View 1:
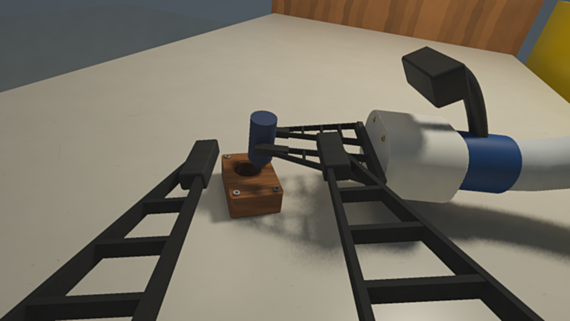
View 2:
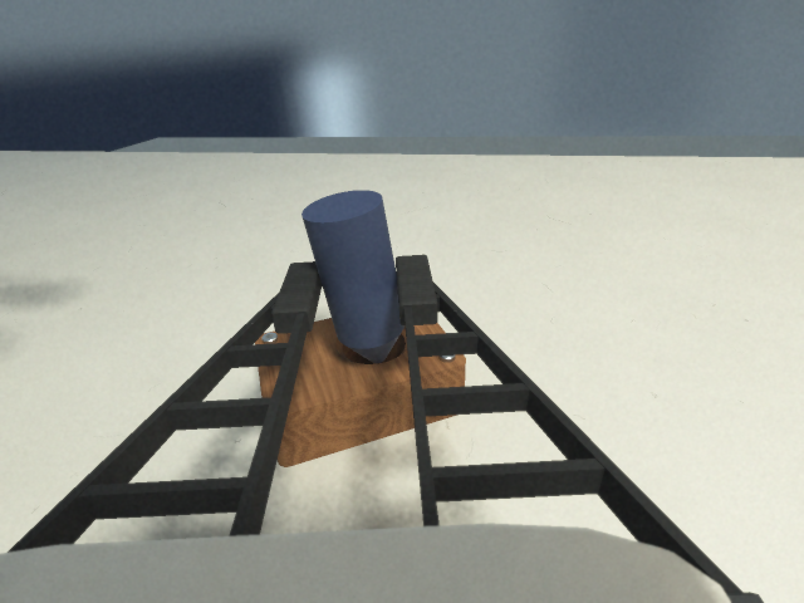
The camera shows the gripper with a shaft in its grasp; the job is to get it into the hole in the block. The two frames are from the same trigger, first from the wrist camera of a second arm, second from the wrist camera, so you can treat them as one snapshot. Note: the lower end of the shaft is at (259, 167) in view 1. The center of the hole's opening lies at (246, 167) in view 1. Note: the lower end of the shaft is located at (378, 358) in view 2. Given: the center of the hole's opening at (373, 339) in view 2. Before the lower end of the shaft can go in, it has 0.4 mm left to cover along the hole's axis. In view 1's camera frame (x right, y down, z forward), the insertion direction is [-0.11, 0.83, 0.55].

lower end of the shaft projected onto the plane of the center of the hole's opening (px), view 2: (378, 359)
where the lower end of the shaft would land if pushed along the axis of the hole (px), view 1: (259, 168)
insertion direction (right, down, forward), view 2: [0.06, 0.86, 0.50]
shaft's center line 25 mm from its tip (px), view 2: (363, 295)
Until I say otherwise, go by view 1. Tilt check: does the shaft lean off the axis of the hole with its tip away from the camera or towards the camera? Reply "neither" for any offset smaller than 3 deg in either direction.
away
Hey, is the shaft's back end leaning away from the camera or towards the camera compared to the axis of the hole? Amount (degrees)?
6.4 deg towards
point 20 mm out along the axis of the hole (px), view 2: (368, 291)
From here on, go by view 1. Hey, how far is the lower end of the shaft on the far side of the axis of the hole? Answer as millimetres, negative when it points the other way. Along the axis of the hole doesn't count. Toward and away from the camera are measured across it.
0.9
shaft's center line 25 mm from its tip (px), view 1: (261, 146)
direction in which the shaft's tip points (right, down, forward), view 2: [0.17, 0.84, 0.52]
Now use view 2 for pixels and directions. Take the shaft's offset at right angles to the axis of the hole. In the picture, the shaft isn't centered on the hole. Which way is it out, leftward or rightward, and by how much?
Rightward, 1.1 mm
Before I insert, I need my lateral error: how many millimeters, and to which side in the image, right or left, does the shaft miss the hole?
1.1 mm, right
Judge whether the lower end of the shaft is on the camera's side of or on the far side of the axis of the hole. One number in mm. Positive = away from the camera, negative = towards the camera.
-11.1
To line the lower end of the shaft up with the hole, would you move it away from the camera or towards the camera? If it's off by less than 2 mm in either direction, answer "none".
away
